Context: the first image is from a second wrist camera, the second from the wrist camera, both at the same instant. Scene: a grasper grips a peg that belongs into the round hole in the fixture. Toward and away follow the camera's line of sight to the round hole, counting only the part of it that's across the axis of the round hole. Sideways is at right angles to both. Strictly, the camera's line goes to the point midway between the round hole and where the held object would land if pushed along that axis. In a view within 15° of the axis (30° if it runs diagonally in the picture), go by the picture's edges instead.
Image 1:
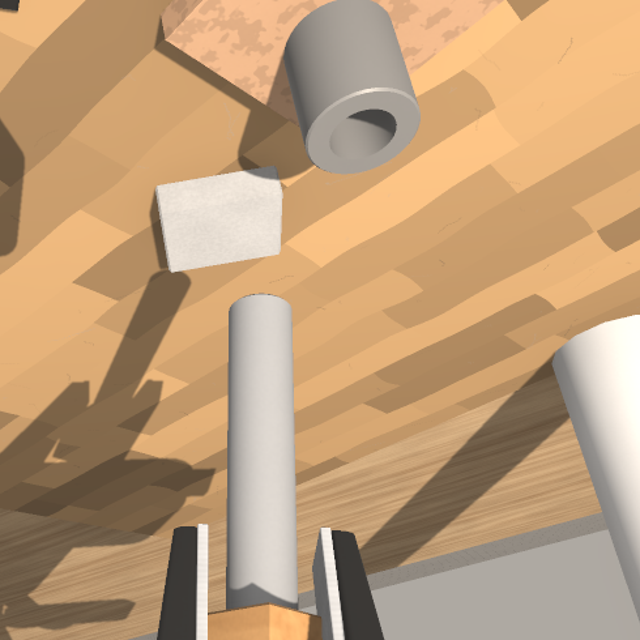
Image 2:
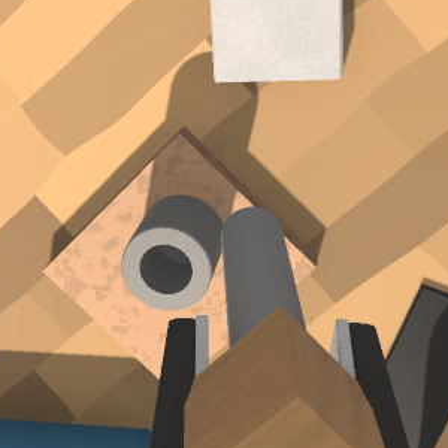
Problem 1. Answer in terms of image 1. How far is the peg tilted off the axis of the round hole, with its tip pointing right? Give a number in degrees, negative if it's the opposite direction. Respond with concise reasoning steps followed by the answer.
Tip at (260, 309)
50 mm back along its center line: (261, 564)
If it were straight, that would be at (311, 560)
The difference has a component of 48.9 px left
At about 5.92 px/mm, that's 48.9 / 5.92 = 8.3 mm
Its back end leans asin(8.3 / 50) = 10° that way, so its tip points right
=> +10
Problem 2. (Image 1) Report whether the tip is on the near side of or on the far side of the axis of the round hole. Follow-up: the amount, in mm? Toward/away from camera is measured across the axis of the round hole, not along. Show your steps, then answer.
Image 1: tip at (260, 309), round hole at (362, 135)
Image 2: tip at (251, 234), round hole at (165, 269)
Let g be the gap along the axis, d the offset away from image 1's camera, and s the offset to the right in image 1
s ≈ -25.5 mm
In image 1 it looks 23.0 mm out along the axis: 0.77 g + 0.64 d + 0.06 s = 23.0
In image 2 it looks -13.5 mm out along the axis: 0.44 g - 0.69 d + 0.57 s = -13.5
Solving: g = 21.6 mm, d = 12.3 mm
=> 12.3 mm to the far side
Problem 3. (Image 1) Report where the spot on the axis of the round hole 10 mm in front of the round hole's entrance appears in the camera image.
(375, 178)
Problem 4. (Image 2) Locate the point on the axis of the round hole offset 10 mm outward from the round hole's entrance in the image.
(156, 287)
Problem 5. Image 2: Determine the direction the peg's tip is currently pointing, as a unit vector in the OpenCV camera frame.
[0.01, -0.37, 0.93]
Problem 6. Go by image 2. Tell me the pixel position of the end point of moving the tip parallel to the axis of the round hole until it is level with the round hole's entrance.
(263, 198)
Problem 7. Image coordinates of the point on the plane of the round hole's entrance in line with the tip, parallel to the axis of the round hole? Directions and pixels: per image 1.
(241, 216)
